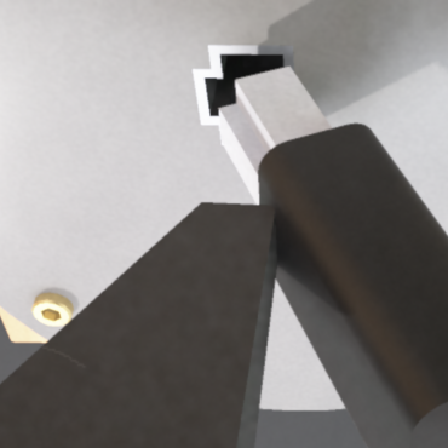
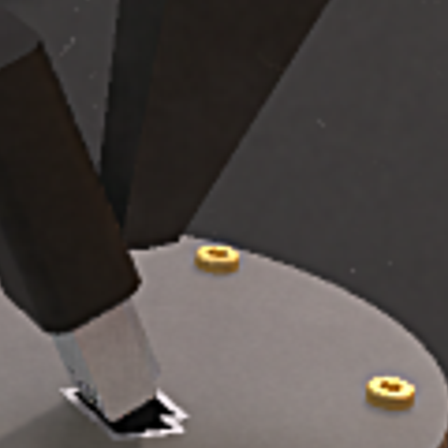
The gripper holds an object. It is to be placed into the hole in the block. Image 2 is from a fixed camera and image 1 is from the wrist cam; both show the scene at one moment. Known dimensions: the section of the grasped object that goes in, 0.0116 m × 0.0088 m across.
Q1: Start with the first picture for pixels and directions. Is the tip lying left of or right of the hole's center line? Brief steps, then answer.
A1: Tip at [263, 112], hole at [255, 97]
Gap along the axis ≈ 2.7 mm
Pushed straight in, it lands at [265, 98]
Its miss has a component of 10.1 px right
Scale that way ≈ 8.41 px/mm
Offset = 10.1 / 8.41 = 1.2 mm
Final answer: right
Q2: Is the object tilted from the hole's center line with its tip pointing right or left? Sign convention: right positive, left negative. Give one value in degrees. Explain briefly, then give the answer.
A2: Tip at [263, 112]
30 mm back along its center line: [374, 289]
If it were straight, that would be at [235, 305]
The difference has a component of 136.3 px right
At about 10.19 px/mm, that's 136.3 / 10.19 = 13.4 mm
Its back end leans asin(13.4 / 30) = 27° that way, so its tip points left
Final answer: -27
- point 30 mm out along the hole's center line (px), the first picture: [226, 284]
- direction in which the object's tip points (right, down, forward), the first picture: [-0.41, -0.70, 0.59]
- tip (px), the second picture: [115, 390]
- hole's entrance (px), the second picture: [122, 411]
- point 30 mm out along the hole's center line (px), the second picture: [145, 174]
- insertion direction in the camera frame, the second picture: [-0.08, 0.97, 0.21]
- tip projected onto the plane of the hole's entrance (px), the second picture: [113, 411]
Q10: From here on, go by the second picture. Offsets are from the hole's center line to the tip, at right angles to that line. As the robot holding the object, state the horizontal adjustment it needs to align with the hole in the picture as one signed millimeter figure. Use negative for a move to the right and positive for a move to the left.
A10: -1.1 mm
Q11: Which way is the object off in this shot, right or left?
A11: It's off to the left.
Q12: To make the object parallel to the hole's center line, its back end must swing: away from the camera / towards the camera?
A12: away
